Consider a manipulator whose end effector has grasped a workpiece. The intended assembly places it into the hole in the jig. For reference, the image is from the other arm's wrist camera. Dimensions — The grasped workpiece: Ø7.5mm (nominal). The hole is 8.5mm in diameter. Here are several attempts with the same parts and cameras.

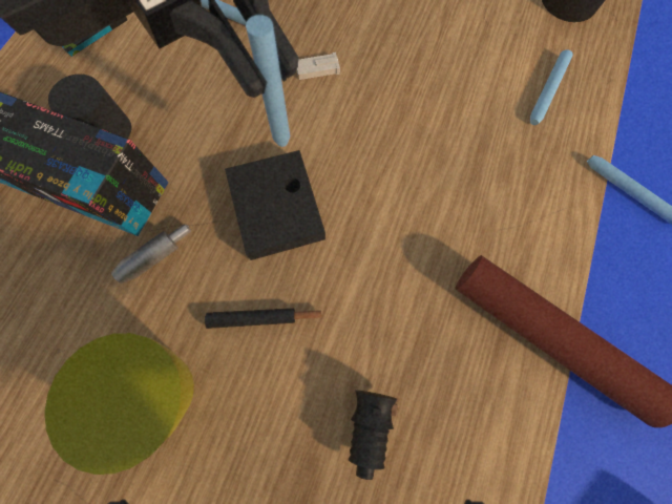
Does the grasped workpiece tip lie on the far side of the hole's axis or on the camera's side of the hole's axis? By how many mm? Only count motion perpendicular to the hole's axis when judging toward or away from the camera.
1.9 mm to the far side

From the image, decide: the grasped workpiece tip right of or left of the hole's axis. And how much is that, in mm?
0.8 mm left

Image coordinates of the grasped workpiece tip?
[282, 141]

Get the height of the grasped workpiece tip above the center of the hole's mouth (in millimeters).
38.2

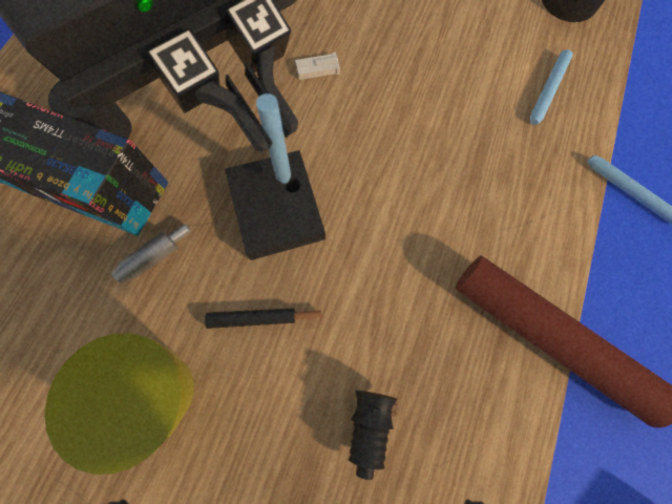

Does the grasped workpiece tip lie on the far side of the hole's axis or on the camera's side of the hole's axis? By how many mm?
0.8 mm to the camera's side

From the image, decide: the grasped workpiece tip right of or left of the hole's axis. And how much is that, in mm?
3.5 mm left

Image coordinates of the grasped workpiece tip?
[284, 179]

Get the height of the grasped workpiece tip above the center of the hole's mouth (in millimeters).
10.0

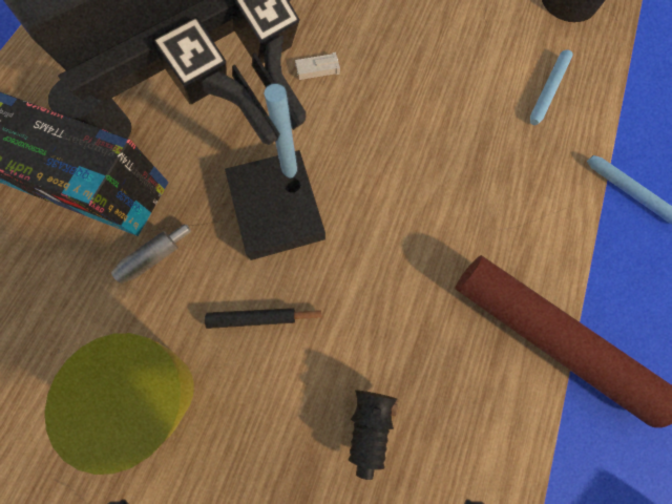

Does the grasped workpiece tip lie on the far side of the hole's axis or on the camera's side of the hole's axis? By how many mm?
0.0 mm

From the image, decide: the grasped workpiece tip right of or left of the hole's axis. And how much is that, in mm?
0.0 mm

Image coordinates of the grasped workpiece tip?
[290, 173]

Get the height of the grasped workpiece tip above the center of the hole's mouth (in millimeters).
13.2

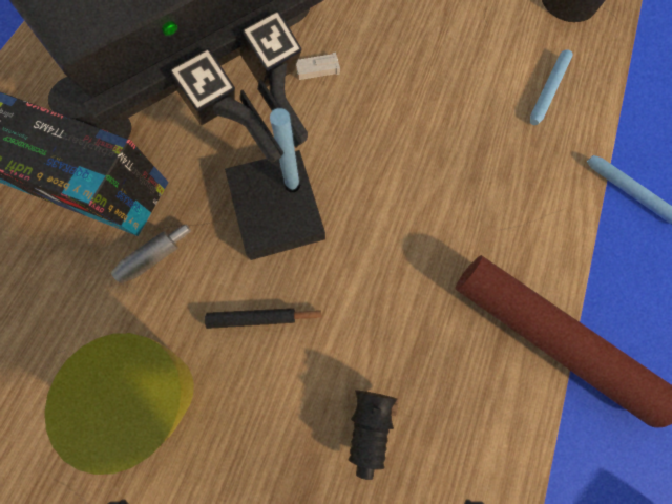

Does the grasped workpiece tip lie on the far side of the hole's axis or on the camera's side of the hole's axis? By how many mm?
0.1 mm to the camera's side

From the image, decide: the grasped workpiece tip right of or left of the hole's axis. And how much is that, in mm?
0.0 mm

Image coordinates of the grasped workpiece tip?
[292, 185]

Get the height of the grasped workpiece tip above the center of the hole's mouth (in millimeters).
0.2

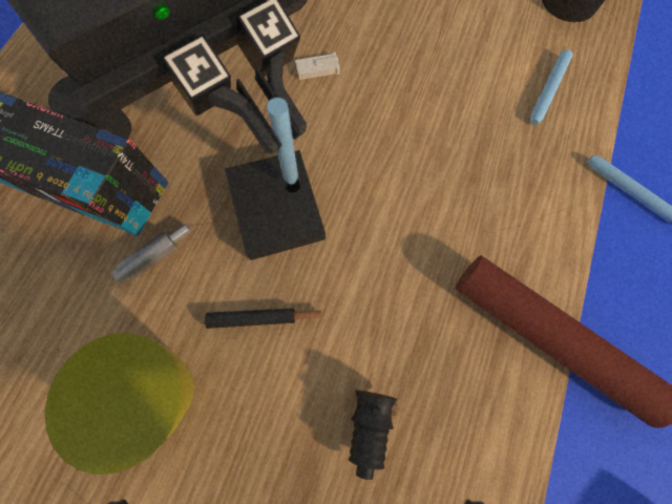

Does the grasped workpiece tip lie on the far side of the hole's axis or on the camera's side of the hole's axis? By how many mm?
0.2 mm to the far side

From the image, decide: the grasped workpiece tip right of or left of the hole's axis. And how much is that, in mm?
0.1 mm left

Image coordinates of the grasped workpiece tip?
[291, 179]

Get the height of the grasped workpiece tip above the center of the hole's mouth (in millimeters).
5.9

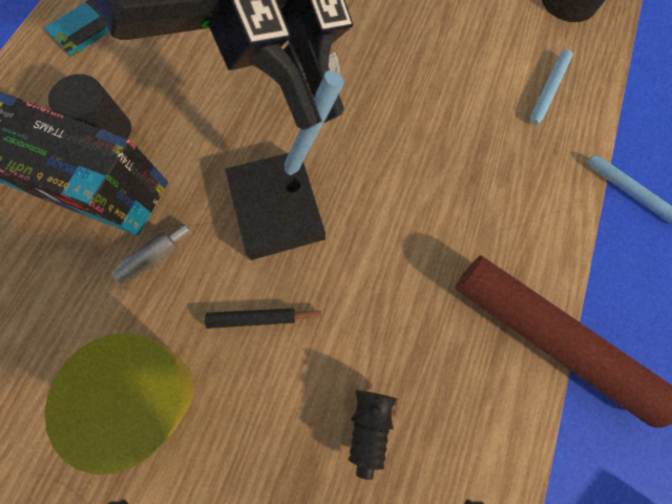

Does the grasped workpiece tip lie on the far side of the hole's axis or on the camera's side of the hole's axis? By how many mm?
0.2 mm to the far side

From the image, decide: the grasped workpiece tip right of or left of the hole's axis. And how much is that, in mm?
0.1 mm left

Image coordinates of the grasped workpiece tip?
[289, 170]

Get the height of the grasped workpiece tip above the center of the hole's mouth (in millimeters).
15.7

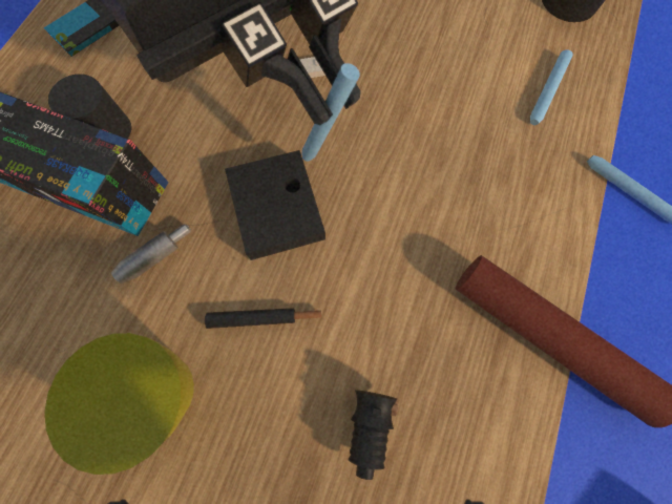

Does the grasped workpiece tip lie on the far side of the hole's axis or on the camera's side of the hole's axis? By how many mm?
8.9 mm to the far side

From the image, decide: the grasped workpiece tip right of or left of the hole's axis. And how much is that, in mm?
9.2 mm right

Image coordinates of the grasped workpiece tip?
[306, 157]

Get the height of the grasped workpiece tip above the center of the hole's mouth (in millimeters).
11.4

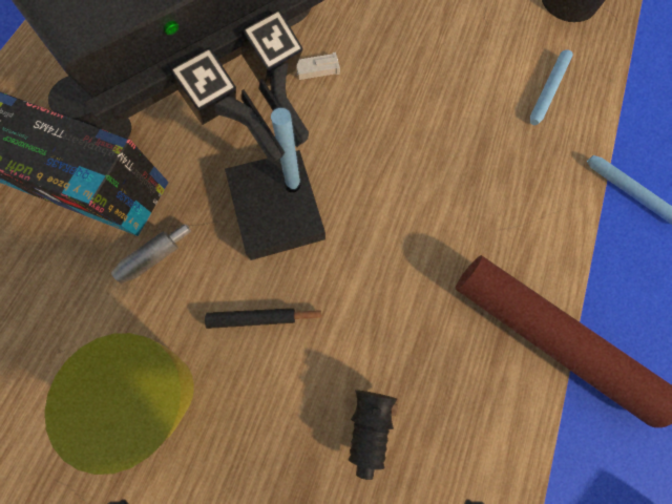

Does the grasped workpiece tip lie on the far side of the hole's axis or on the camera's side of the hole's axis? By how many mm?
0.1 mm to the far side

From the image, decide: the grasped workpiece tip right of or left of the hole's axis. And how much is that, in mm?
0.4 mm right

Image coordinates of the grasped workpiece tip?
[293, 185]

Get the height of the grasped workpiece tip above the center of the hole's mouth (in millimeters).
0.2
